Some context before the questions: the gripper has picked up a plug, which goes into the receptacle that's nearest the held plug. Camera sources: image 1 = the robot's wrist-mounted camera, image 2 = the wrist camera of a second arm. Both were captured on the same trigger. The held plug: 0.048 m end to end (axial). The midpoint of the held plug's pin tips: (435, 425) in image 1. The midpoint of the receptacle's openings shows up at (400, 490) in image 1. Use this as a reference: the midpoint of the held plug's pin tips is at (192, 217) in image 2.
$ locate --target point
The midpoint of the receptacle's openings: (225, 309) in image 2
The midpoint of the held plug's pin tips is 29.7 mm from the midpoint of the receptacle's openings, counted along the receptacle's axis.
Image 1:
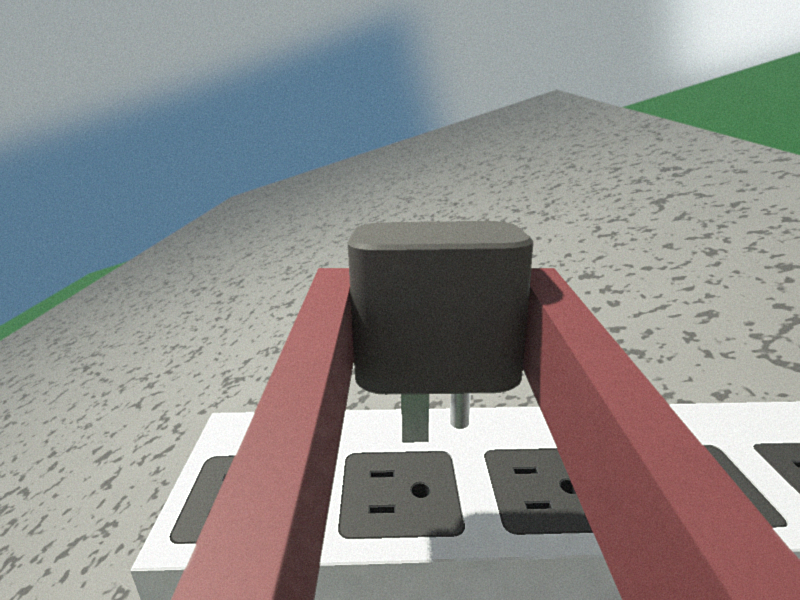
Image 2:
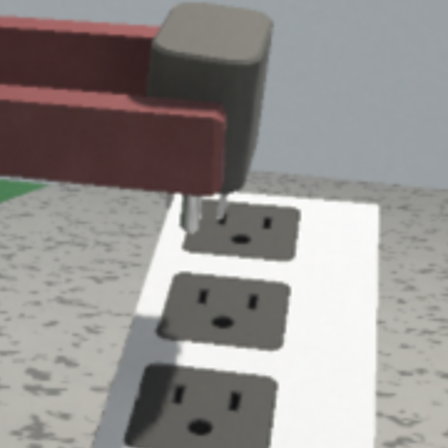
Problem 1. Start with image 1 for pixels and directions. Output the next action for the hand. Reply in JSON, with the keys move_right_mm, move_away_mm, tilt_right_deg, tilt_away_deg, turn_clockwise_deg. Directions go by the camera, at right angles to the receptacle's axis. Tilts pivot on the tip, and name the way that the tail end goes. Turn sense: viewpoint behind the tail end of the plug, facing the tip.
{"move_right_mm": -9.0, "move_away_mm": 7.1, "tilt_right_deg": 1, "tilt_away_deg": -5, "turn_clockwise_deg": -2}
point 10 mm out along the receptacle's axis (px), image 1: (400, 463)
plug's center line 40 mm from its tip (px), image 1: (437, 267)
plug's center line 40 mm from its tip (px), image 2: (210, 61)
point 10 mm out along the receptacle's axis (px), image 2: (226, 274)
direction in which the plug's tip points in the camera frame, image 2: [-0.05, 0.92, 0.39]
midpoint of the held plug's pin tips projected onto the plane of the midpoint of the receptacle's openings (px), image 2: (190, 323)
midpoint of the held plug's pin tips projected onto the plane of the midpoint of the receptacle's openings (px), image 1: (431, 512)
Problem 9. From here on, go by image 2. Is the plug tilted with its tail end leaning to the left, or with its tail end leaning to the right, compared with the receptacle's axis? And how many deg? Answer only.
right, 5°
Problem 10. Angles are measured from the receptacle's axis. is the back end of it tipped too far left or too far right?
right
